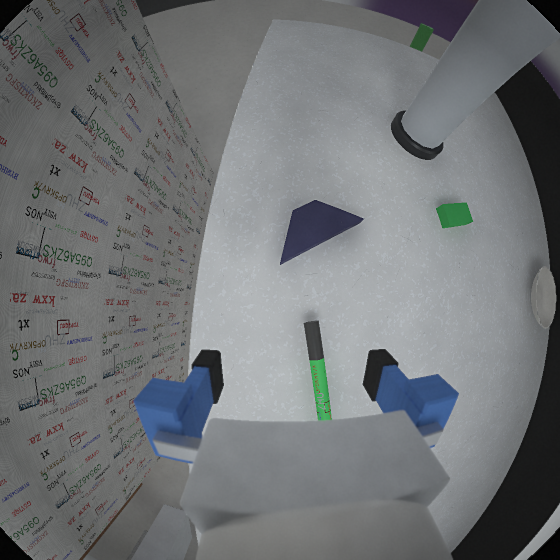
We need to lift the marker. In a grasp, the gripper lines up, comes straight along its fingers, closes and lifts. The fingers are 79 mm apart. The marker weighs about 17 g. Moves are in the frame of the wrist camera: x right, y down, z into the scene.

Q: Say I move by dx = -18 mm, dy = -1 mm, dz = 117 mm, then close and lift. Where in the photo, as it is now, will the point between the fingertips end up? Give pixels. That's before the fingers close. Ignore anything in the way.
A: (270, 327)

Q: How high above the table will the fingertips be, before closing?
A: 11 mm

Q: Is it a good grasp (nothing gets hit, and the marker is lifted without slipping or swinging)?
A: No

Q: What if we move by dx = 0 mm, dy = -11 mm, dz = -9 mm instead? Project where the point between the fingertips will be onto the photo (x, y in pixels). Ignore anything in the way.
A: (297, 358)

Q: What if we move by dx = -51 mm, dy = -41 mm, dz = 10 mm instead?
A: (204, 293)

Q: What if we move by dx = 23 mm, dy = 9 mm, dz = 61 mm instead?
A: (318, 352)
